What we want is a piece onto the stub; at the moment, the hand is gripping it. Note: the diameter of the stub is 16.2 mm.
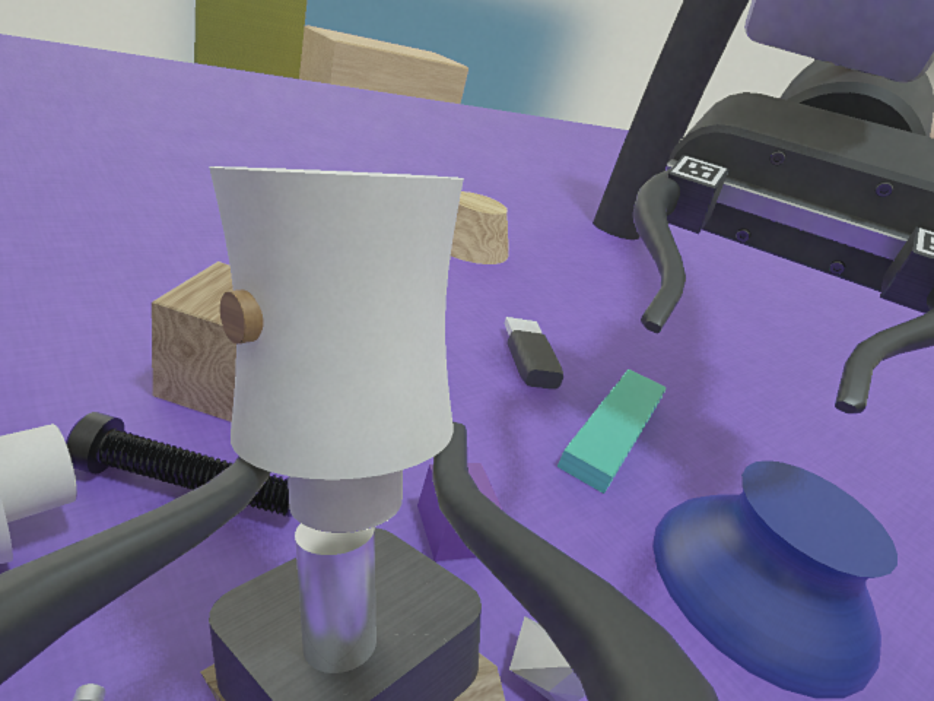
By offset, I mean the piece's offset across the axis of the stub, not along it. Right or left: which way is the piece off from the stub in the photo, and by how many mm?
Right, 3 mm
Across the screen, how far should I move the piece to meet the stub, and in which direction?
3 mm to the left
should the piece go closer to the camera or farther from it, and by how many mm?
farther from the camera, 2 mm
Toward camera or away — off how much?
2 mm toward the camera.
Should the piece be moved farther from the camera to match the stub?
Yes
